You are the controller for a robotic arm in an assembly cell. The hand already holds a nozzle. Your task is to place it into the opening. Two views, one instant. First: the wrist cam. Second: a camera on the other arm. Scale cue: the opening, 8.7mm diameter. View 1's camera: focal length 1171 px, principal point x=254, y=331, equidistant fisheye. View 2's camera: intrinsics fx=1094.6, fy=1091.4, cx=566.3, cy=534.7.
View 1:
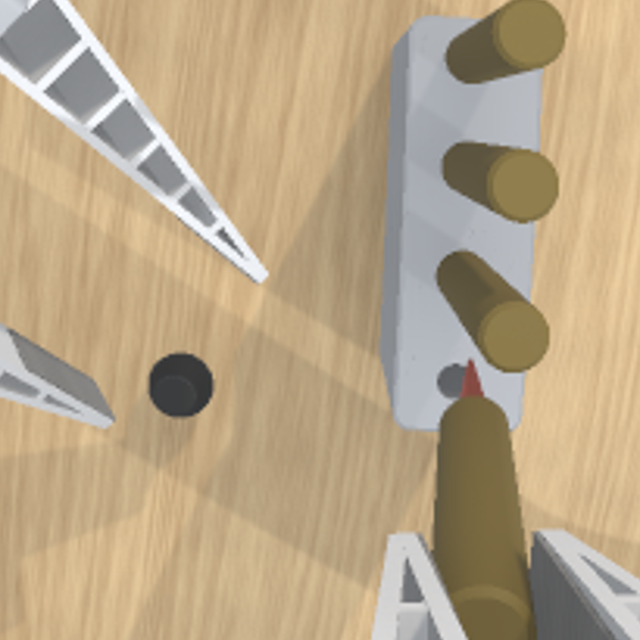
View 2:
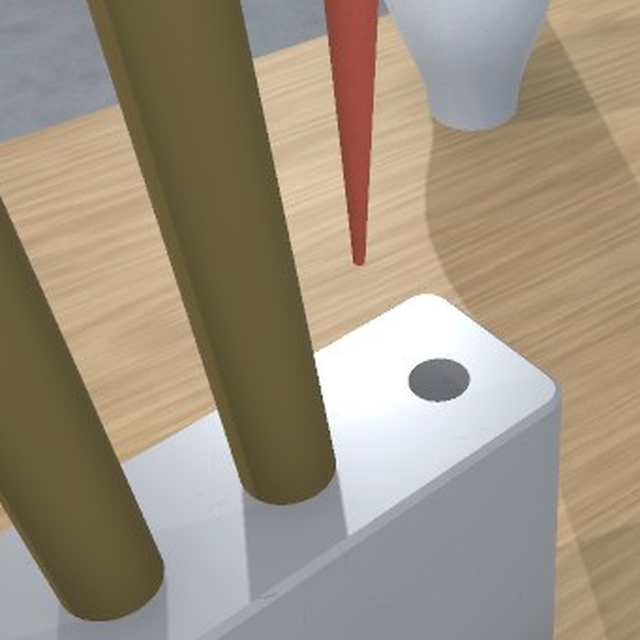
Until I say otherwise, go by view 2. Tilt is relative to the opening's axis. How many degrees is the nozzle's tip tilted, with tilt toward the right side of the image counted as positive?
-5.3°

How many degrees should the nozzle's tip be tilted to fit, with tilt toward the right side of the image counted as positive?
5.3°

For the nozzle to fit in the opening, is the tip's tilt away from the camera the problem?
Yes

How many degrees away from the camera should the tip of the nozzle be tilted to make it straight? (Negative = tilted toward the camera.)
-3.5°

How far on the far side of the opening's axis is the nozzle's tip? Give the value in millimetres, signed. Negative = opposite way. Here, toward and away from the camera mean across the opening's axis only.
-5.9

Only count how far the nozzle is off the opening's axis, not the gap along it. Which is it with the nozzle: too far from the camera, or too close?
Too close to the camera, 5.9 mm.
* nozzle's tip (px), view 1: x=470, y=362
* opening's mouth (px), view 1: x=455, y=381
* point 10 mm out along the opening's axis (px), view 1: x=459, y=391
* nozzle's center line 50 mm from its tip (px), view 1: x=474, y=431
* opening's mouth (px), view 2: x=439, y=379
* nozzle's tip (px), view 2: x=359, y=261
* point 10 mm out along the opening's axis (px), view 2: x=434, y=325
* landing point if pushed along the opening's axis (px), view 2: x=382, y=415
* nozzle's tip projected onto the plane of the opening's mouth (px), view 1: x=457, y=339

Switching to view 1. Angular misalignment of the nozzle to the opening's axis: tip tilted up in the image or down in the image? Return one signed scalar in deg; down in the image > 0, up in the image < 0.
-2.2
